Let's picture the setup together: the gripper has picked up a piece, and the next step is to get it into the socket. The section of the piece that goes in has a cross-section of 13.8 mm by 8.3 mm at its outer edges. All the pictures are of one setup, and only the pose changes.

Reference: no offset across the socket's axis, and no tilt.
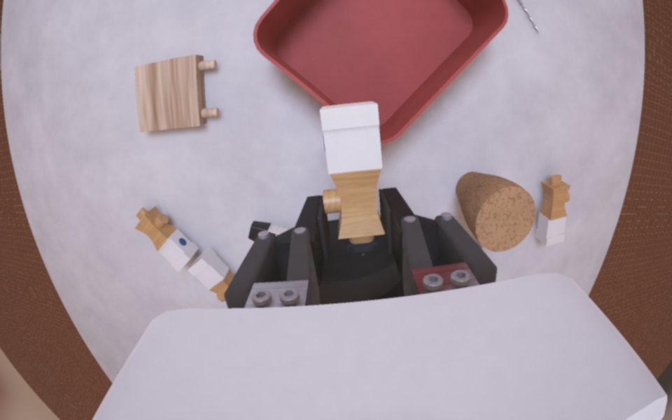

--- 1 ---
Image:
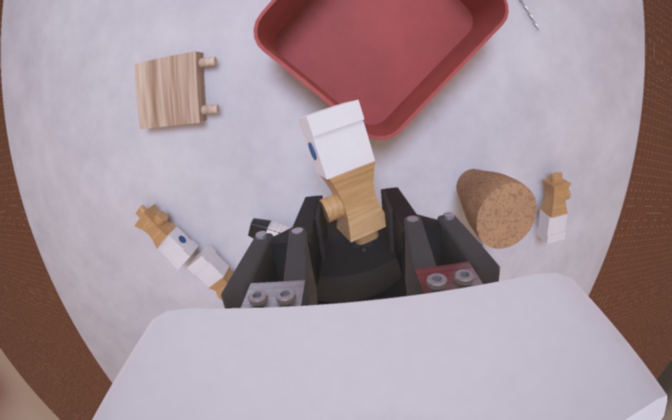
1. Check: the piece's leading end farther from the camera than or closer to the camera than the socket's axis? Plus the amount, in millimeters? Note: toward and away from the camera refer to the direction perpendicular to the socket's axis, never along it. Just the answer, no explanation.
closer, 0.3 mm

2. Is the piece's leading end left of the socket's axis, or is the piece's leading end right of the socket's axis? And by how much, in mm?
right, 2.5 mm

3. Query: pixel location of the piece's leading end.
(367, 238)
